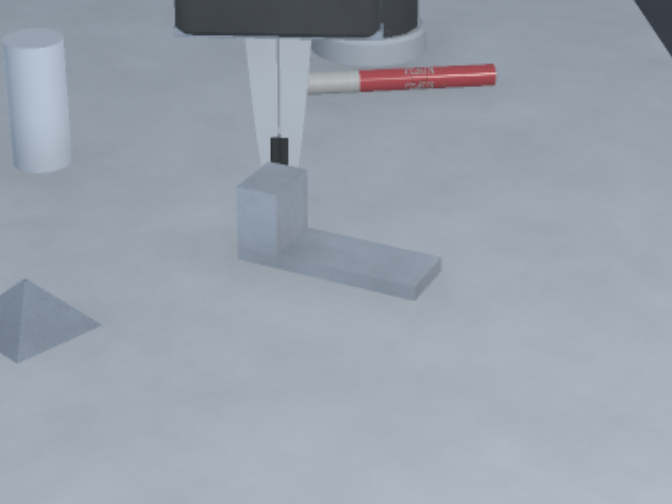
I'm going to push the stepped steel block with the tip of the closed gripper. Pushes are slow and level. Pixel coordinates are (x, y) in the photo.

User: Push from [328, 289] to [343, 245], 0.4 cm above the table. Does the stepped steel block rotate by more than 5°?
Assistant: Yes
